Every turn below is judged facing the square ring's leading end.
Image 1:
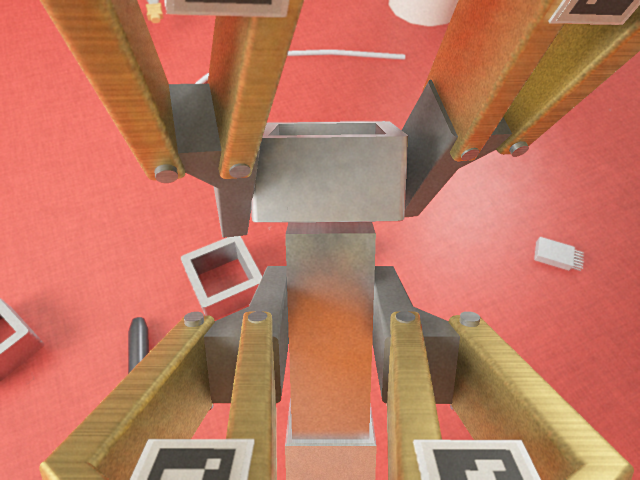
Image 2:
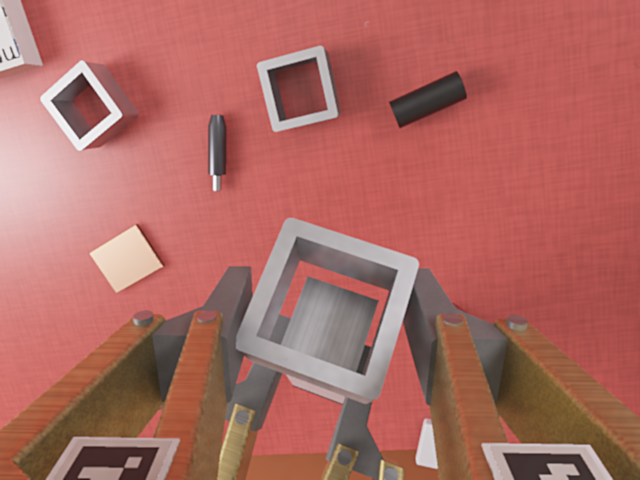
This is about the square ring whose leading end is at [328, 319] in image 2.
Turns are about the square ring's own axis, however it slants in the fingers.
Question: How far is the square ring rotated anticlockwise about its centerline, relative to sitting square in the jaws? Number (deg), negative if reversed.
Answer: 19
